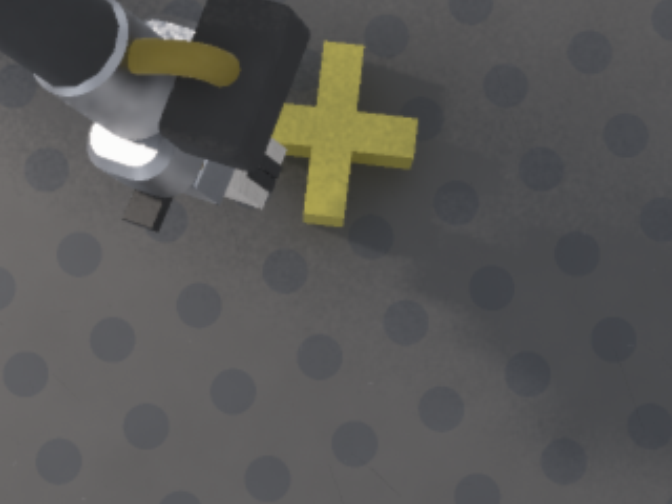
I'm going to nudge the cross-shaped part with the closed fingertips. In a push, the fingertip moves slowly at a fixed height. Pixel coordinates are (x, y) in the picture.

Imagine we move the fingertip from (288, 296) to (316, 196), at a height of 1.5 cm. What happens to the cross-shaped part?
It slides along with almost no turn.
